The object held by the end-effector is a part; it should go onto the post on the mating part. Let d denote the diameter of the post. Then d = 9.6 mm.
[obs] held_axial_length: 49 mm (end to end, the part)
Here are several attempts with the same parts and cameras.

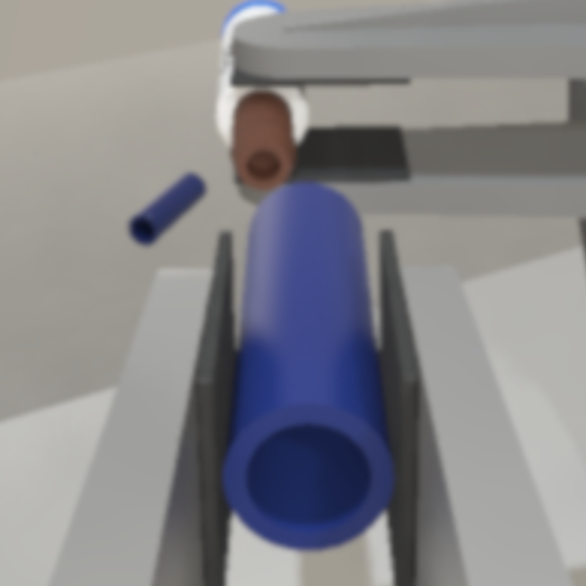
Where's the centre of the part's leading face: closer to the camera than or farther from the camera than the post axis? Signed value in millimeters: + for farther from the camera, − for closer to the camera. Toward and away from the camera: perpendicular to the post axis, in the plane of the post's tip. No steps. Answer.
-2.6

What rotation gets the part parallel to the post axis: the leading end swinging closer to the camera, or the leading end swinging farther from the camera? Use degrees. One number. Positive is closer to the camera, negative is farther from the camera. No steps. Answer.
2

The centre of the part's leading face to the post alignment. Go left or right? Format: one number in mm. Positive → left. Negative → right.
4.9

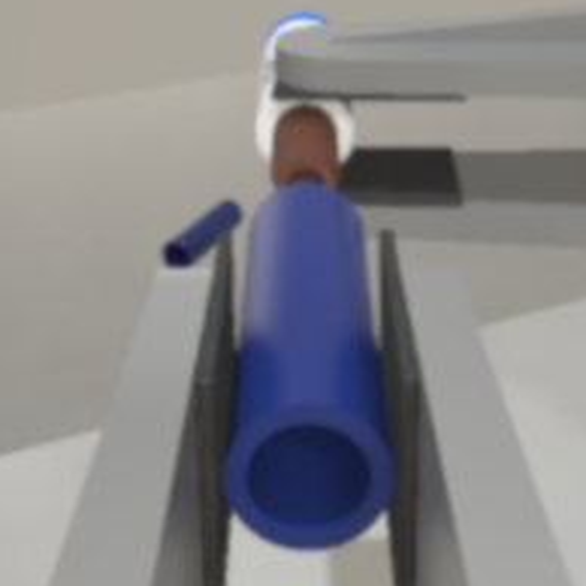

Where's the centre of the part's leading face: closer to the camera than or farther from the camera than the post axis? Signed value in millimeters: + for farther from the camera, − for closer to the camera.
0.0

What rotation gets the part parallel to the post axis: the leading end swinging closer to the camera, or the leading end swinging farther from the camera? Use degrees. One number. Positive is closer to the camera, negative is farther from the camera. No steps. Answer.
0

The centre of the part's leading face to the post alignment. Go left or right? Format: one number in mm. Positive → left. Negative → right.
0.0

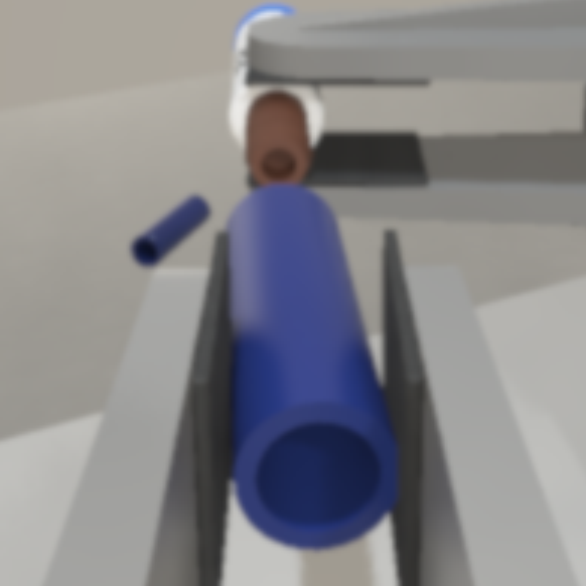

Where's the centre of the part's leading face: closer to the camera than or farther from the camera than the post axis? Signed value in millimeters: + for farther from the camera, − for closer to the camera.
0.0

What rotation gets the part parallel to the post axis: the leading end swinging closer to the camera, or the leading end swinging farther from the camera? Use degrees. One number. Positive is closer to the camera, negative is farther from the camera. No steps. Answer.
0

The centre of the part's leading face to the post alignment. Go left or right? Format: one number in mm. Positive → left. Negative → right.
0.0

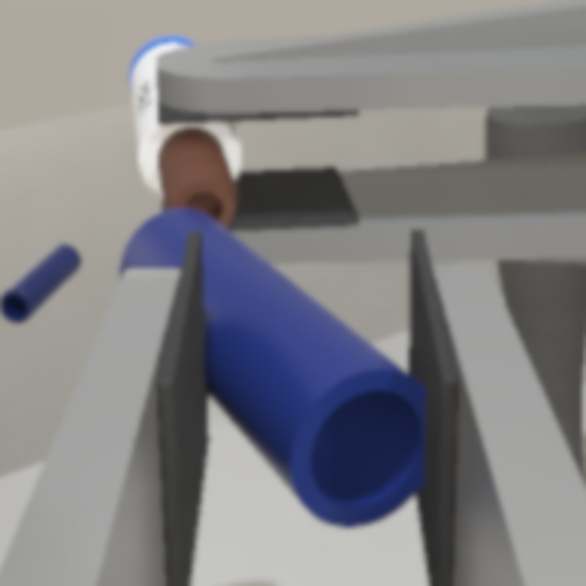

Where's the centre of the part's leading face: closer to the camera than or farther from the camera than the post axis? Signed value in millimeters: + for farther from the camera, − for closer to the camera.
2.1

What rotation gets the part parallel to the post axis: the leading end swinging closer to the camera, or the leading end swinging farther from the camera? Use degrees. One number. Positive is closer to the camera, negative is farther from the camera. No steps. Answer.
1

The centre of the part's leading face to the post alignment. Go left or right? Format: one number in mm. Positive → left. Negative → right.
-4.5

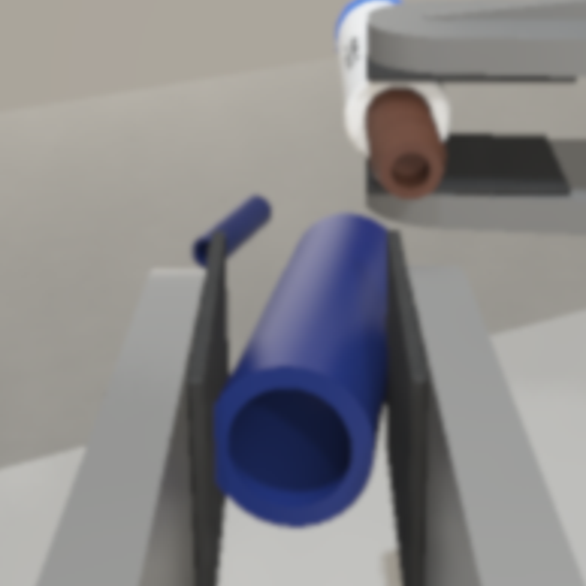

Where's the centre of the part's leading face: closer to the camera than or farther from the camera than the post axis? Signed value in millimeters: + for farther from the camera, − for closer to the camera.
8.3

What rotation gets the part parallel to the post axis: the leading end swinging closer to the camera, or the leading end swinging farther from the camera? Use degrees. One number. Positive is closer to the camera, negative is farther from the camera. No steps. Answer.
9

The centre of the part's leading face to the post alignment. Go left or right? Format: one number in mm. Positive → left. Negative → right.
-9.1
